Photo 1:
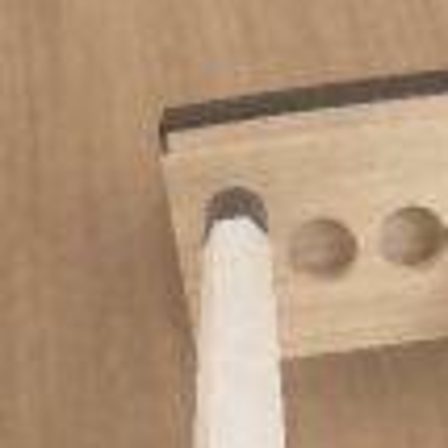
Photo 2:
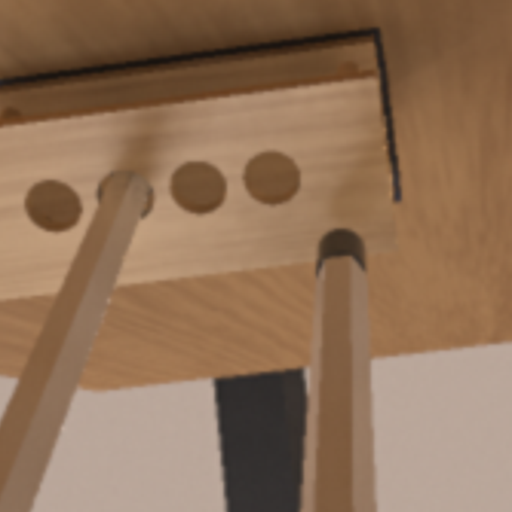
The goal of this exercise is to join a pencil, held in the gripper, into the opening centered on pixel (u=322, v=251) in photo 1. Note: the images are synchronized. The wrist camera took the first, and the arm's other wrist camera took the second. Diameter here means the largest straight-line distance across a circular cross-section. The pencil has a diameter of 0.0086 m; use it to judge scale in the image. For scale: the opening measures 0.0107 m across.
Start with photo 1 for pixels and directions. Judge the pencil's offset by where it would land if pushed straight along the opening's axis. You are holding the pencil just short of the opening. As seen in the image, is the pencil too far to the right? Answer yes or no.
No

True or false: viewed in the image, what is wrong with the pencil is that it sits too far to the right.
False

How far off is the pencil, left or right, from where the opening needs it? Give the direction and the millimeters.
13 mm left

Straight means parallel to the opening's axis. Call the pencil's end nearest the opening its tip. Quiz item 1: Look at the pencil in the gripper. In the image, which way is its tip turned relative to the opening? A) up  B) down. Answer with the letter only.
A

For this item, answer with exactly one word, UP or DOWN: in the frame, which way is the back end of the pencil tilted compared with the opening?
DOWN

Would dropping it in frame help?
Yes

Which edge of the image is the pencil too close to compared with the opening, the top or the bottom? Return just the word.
top

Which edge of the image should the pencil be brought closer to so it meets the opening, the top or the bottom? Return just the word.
bottom
